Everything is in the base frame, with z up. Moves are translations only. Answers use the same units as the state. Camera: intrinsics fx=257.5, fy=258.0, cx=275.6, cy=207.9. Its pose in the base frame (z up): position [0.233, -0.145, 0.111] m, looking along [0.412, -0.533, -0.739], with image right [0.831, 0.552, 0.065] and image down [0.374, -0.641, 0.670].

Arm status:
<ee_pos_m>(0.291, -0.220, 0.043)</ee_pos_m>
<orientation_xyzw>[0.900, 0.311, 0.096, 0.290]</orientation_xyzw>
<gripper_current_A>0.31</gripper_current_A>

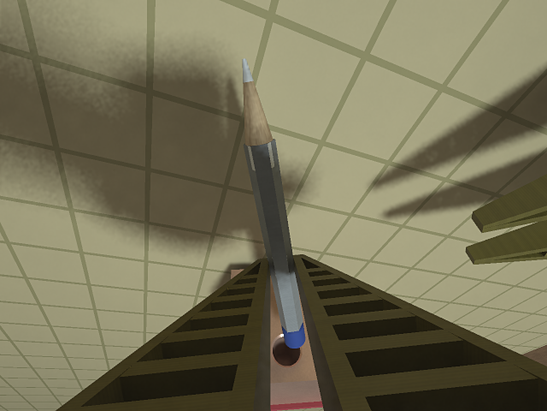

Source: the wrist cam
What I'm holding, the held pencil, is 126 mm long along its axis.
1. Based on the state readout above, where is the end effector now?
(0.291, -0.220, 0.043)
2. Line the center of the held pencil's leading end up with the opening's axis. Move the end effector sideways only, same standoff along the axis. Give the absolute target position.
(0.288, -0.222, 0.044)
